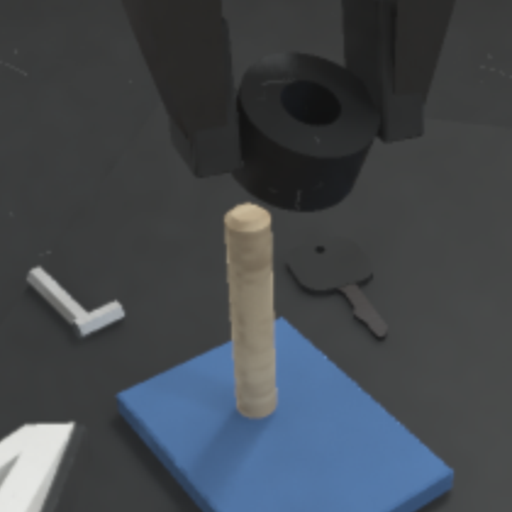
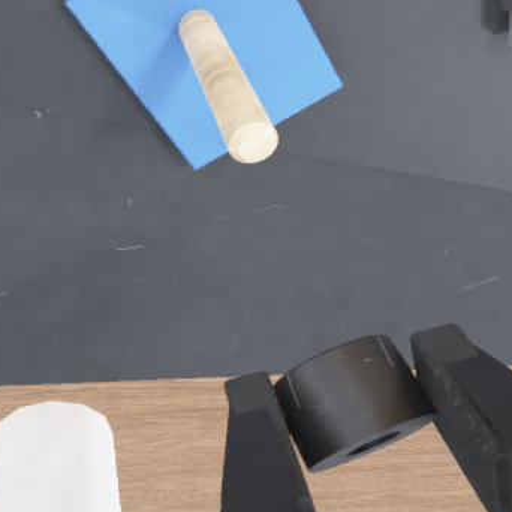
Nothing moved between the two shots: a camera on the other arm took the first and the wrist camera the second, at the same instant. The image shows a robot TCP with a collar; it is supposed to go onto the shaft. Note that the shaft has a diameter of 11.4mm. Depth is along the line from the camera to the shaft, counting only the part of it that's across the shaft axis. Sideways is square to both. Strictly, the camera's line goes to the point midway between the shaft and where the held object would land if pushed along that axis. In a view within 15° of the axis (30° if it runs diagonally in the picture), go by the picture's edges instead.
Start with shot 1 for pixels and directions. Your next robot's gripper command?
Swing the collar's tail end 14° to the left and 16° away from the viewer, pivoting on its leading end. Shift the collar 10 mm to the left and 33 mm away from the viewer. Then push it straight on.

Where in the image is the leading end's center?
(290, 159)

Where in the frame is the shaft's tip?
(247, 212)

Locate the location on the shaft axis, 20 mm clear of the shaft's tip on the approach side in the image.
(244, 142)

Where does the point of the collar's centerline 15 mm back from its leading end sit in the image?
(309, 107)

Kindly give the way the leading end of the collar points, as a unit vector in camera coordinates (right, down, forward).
[-0.29, 0.59, 0.75]

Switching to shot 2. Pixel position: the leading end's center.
(328, 366)

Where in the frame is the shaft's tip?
(255, 147)

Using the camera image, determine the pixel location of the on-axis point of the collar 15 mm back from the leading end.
(369, 437)

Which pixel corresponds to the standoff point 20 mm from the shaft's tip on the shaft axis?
(283, 204)

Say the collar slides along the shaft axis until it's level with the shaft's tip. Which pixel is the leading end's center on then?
(278, 250)

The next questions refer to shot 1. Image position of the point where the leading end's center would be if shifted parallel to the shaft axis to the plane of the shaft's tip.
(292, 295)
